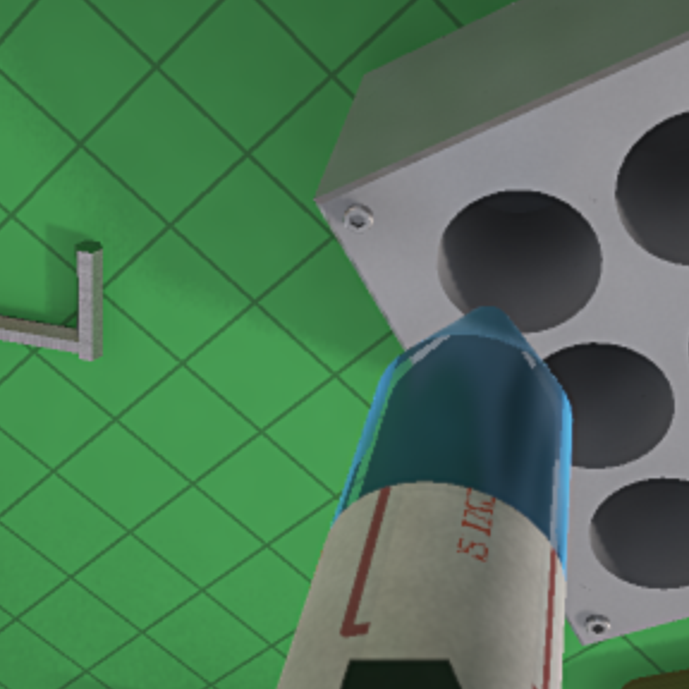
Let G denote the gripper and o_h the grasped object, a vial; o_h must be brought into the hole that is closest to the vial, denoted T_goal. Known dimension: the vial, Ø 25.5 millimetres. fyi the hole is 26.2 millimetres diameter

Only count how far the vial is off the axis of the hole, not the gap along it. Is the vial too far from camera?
Yes

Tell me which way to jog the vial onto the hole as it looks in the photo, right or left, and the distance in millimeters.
Right, 4.3 millimeters

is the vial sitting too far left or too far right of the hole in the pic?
too far left

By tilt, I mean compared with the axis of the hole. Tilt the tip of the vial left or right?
Left

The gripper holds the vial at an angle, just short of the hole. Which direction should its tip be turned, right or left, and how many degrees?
Left, 4 degrees

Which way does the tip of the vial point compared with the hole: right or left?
Right
